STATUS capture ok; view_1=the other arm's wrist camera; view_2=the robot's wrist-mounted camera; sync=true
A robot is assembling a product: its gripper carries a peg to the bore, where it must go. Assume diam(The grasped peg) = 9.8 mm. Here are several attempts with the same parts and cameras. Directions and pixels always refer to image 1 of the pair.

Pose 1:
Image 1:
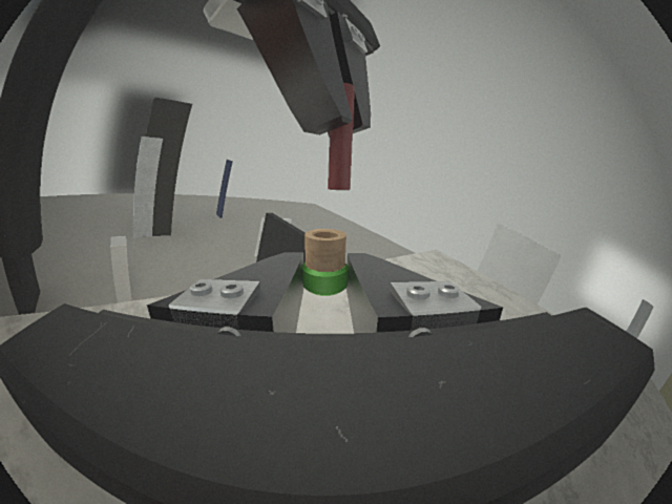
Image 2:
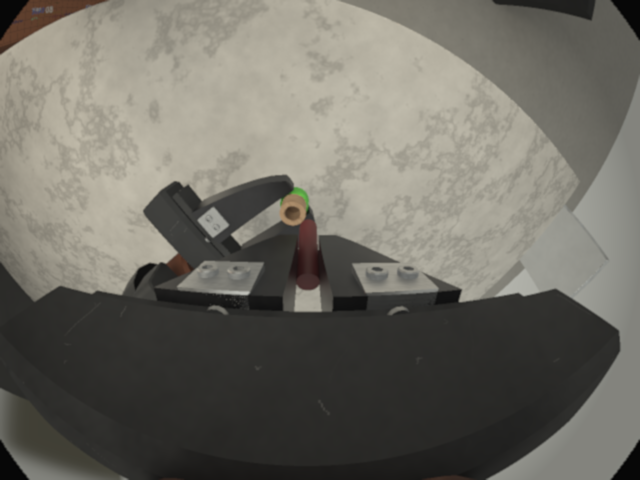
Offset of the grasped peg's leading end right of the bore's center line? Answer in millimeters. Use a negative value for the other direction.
5.0
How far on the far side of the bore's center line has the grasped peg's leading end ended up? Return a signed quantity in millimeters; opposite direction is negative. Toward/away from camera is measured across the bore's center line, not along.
9.3
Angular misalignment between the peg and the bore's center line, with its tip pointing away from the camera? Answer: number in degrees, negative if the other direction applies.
-1

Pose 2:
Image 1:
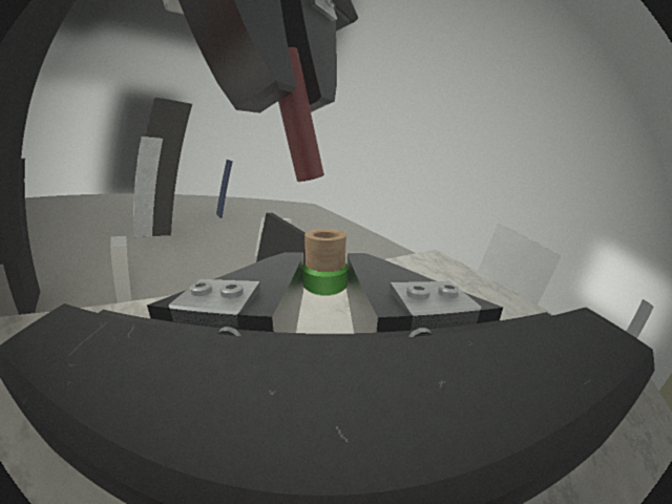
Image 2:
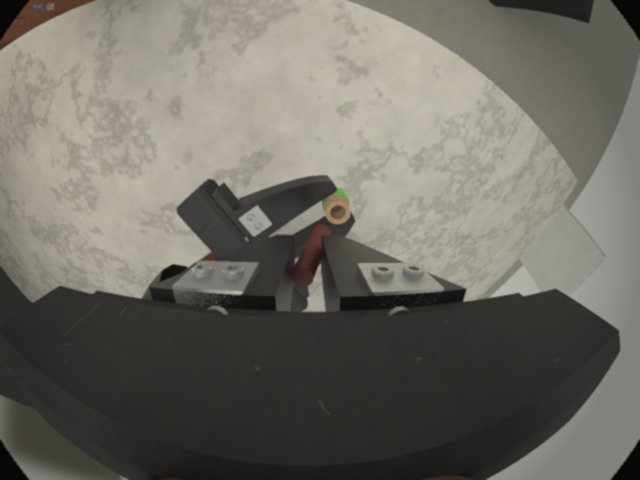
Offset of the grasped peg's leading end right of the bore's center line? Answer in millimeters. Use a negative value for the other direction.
-5.9
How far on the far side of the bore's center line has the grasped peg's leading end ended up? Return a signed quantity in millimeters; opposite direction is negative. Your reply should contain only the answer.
-10.4
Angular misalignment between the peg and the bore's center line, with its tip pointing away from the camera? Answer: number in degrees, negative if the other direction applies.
7

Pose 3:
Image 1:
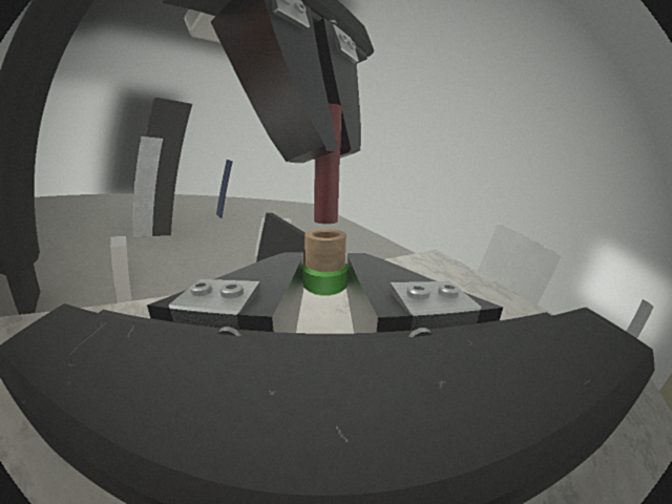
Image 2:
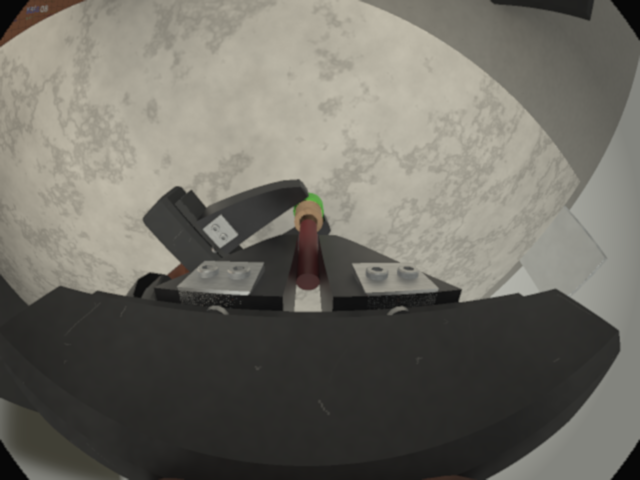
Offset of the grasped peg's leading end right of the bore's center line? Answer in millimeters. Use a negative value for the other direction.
0.0
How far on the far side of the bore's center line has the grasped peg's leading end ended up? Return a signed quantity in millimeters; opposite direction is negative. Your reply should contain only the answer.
0.0
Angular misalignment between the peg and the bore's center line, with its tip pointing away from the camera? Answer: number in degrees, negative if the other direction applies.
0

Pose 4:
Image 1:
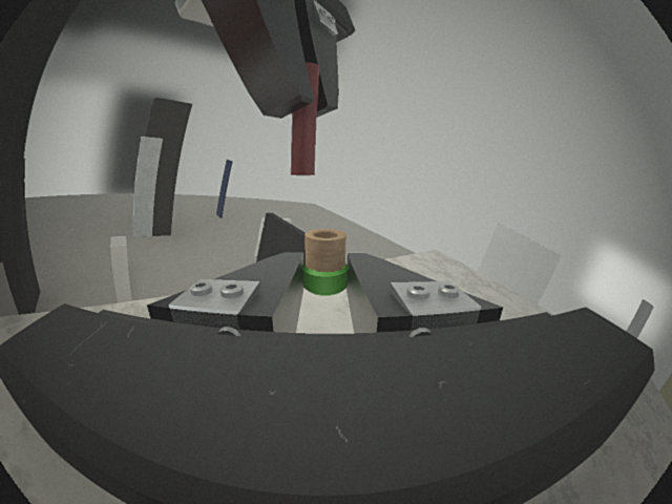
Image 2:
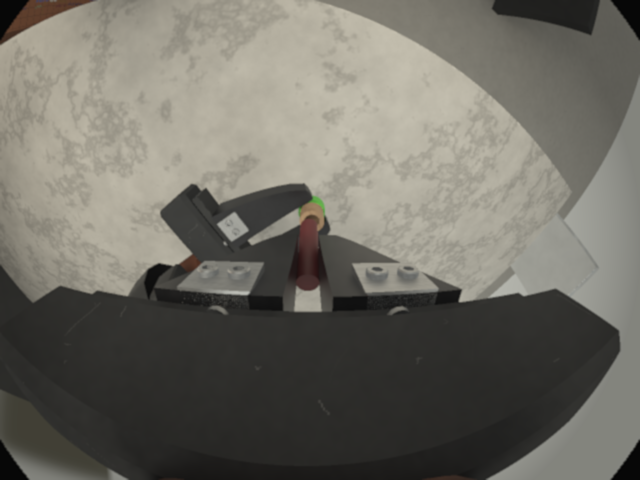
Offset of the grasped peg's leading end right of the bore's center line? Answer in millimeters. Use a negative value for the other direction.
-9.5
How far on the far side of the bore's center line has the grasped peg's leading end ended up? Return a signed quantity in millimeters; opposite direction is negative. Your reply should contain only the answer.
3.9
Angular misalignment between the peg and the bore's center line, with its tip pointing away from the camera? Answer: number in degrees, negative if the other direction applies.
1

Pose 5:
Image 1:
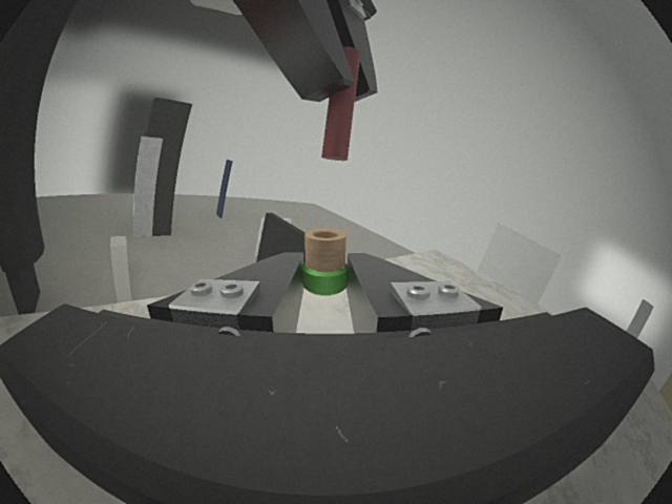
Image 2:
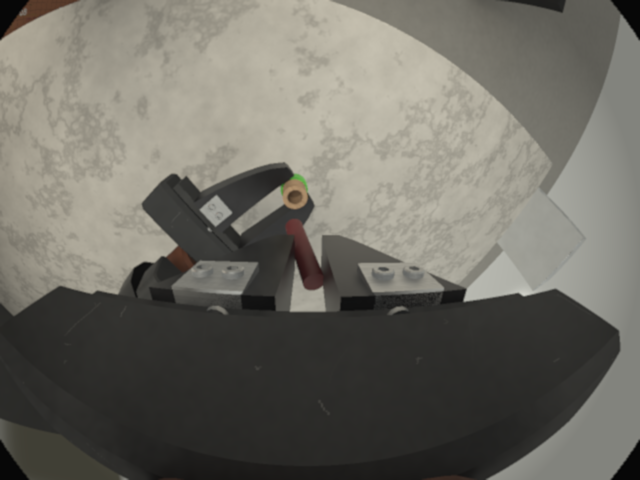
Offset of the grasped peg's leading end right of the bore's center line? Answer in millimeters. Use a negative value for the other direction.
2.7
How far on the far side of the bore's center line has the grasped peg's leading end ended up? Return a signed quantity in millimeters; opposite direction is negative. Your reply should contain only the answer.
-4.3
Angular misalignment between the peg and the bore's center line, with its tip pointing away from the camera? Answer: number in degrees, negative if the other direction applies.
-6
